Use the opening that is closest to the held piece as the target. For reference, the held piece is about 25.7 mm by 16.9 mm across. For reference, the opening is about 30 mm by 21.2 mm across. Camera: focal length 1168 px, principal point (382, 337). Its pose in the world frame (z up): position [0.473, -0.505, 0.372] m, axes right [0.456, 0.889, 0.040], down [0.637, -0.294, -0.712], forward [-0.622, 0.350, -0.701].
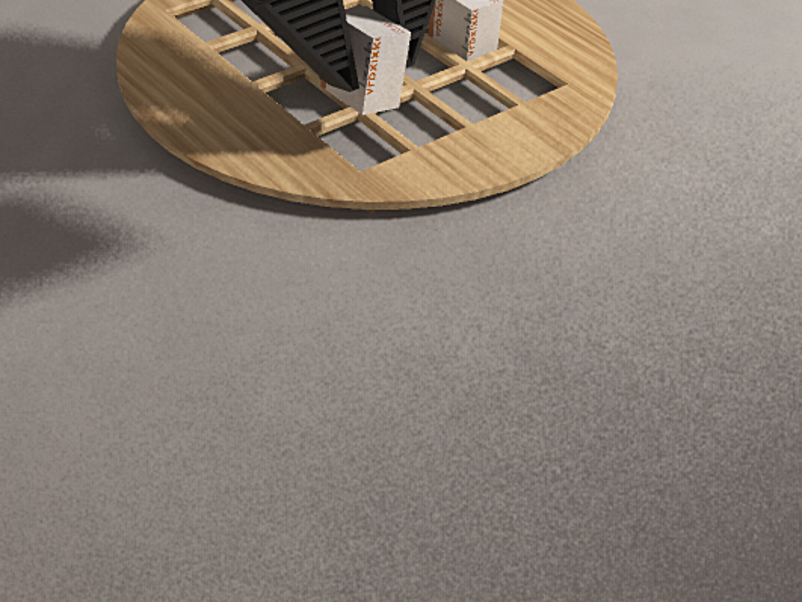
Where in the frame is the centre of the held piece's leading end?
(359, 96)
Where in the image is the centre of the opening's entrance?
(359, 139)
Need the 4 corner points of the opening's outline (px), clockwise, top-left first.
(313, 129), (358, 112), (406, 150), (360, 169)
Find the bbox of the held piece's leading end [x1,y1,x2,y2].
[320, 79, 398, 115]
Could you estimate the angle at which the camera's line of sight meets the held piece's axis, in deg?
66
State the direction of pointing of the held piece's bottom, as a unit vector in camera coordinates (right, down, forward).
[-0.14, 0.81, 0.58]
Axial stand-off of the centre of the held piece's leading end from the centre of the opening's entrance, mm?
17.0 mm
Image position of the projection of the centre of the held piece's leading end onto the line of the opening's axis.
(360, 101)
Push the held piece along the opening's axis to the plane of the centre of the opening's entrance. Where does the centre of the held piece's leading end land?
(358, 135)
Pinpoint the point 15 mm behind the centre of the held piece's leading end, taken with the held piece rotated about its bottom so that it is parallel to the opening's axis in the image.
(360, 61)
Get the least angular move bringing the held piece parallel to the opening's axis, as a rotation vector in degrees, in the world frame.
[9, 5, 0]
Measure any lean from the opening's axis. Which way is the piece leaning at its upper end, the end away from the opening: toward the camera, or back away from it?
Back away from it
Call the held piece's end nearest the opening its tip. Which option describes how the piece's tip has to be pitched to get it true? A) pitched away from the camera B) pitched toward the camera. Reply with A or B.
A
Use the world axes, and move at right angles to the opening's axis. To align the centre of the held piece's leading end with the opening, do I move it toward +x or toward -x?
+x
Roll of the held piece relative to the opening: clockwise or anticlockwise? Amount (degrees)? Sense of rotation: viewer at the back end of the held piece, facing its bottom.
0°
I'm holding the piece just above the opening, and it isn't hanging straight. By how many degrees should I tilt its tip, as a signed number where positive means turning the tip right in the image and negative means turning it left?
6°
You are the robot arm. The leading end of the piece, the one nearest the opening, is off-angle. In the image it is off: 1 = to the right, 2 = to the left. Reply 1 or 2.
2
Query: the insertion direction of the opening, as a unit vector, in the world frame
[0.00, 0.00, -1.00]
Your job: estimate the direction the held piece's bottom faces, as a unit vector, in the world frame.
[0.09, -0.16, -0.98]
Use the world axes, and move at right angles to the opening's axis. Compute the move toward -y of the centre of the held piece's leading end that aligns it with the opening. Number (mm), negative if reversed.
0.8
